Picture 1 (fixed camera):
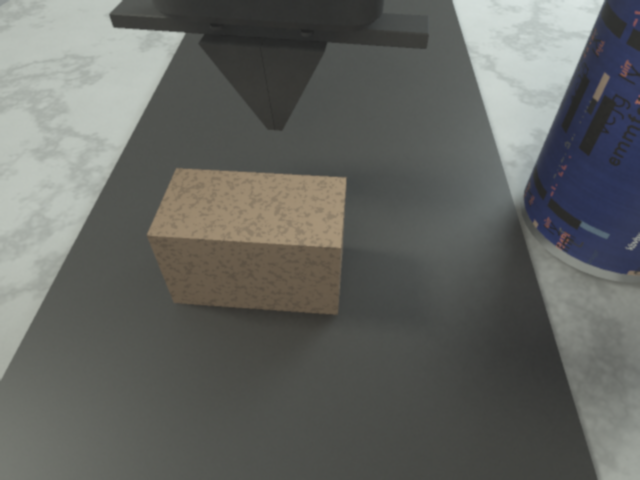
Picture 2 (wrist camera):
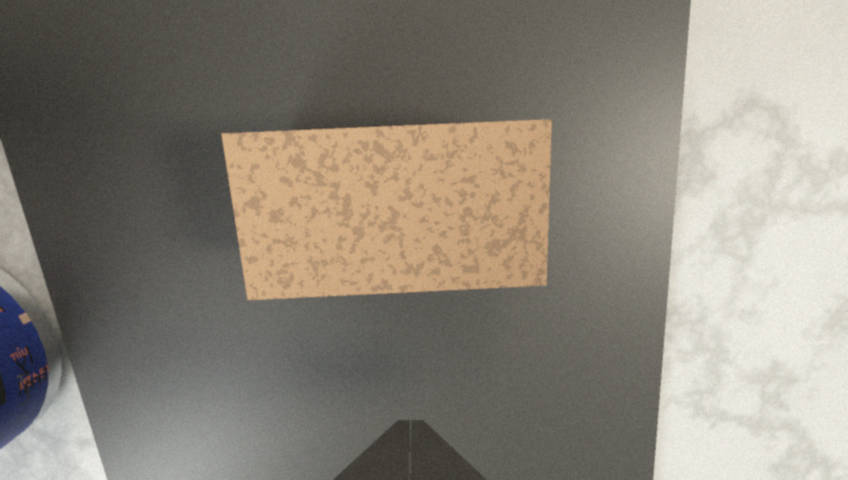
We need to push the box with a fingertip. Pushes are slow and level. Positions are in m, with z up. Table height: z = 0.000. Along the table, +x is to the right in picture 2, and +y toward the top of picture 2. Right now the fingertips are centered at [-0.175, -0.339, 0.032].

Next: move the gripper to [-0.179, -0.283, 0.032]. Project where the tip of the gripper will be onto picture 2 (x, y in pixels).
[394, 228]

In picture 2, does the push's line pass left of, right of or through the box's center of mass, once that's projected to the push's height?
Through it

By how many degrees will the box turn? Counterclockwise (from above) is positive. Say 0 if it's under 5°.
0
